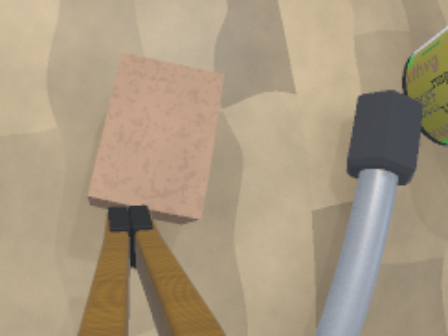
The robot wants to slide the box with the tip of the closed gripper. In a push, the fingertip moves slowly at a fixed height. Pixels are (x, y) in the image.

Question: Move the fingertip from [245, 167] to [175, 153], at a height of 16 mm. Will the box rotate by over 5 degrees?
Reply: No
